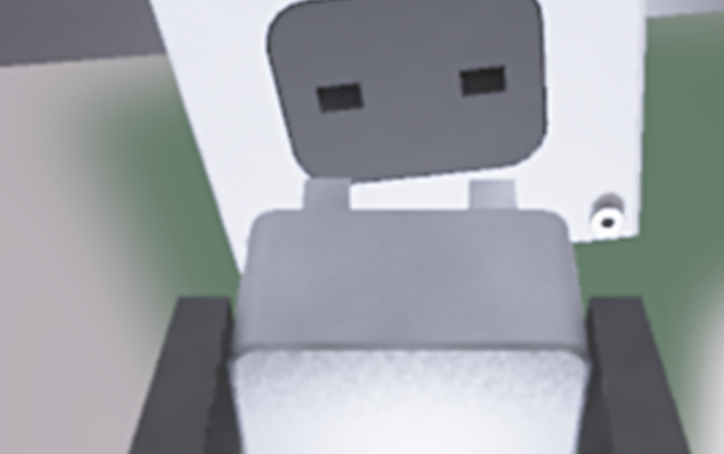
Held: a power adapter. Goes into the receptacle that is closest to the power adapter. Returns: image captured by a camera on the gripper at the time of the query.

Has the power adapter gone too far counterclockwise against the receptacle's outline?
No
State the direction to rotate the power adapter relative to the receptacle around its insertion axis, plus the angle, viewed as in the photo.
counterclockwise, 8°
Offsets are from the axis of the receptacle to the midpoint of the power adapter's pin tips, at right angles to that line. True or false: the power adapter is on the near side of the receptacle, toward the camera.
True
